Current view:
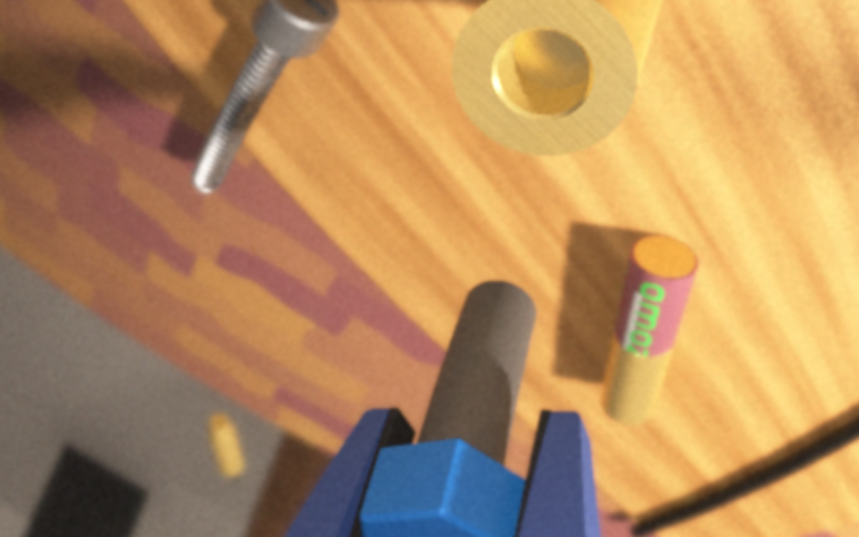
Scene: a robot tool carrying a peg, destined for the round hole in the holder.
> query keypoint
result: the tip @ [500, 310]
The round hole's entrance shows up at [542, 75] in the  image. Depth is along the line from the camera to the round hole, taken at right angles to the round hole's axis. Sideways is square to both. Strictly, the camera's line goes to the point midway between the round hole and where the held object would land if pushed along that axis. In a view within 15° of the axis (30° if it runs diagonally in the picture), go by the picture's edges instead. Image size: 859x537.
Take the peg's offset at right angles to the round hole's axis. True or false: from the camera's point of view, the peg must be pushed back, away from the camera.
False
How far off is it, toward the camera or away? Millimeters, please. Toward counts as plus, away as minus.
-29.1 mm
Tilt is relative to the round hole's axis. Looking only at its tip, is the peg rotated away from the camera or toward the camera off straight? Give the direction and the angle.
Away from the camera, 5°
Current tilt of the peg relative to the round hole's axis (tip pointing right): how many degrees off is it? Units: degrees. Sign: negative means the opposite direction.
0
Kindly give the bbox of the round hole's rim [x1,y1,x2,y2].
[496, 31, 589, 116]
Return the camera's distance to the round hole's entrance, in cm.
7.4 cm
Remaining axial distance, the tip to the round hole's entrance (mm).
6.9 mm
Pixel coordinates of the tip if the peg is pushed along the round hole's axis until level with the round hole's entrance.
[511, 275]
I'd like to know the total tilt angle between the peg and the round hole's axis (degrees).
5
